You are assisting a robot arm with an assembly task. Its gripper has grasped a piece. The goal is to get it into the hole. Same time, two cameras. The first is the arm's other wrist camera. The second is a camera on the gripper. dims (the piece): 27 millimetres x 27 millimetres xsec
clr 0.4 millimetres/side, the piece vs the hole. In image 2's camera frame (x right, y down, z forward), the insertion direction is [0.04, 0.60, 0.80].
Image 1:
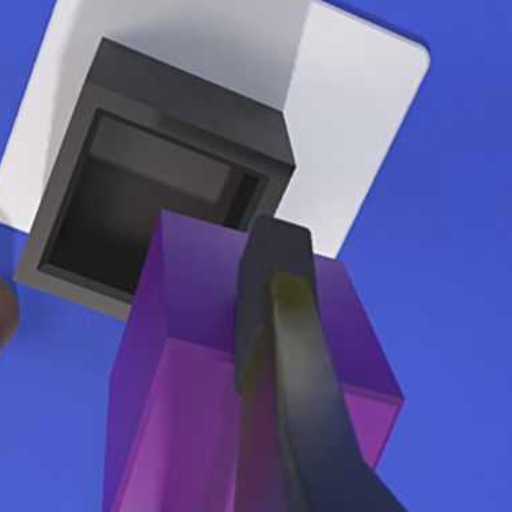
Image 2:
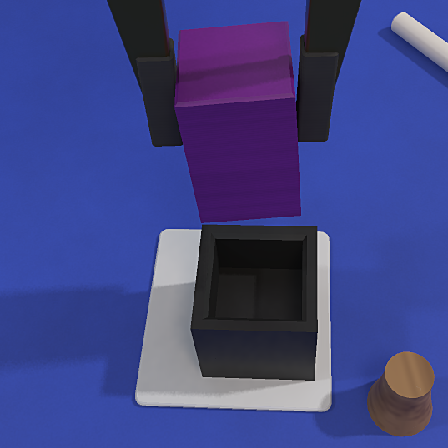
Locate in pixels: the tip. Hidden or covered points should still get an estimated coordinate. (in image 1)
[224, 318]

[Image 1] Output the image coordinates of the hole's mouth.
[151, 224]

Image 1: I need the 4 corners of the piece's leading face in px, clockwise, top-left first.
[165, 213], [334, 262], [278, 413], [115, 372]

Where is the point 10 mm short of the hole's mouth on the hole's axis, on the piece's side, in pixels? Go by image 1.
[149, 245]

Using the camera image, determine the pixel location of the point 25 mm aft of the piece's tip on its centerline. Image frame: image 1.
[237, 396]

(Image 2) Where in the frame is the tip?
[249, 182]

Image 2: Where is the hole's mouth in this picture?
[256, 275]

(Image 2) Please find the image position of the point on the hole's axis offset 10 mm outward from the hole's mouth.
[255, 258]

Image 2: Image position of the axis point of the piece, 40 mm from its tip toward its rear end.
[235, 75]

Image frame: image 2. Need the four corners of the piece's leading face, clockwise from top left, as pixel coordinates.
[205, 152], [292, 146], [298, 215], [204, 222]

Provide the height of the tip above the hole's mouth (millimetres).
31 mm

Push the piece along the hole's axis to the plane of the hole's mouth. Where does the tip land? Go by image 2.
[254, 242]

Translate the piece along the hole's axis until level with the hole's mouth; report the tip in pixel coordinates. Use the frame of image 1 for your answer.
[221, 243]

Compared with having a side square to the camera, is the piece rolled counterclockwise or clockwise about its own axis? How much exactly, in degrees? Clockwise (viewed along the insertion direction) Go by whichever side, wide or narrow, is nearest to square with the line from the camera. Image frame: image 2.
Clockwise, 4°

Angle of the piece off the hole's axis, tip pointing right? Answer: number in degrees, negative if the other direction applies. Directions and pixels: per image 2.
2

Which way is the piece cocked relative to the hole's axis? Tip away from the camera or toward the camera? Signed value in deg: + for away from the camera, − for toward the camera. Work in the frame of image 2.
-2

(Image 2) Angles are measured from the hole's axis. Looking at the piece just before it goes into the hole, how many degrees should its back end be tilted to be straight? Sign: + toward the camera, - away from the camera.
+2°

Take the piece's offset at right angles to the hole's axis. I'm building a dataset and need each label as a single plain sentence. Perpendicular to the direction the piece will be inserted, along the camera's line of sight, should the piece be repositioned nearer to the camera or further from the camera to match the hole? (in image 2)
It should be repositioned nearer to the camera.

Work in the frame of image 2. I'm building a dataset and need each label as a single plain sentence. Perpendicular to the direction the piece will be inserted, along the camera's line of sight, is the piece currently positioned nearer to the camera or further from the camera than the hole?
It is positioned further from the camera.

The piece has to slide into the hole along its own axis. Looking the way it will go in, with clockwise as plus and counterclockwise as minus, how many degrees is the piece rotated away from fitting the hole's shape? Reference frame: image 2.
-5°

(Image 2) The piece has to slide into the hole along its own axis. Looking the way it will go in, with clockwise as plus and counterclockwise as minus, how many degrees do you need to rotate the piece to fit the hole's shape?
+5°

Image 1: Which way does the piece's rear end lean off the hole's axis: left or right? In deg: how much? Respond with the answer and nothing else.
Right, 3°

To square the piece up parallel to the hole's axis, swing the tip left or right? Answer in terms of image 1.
Right
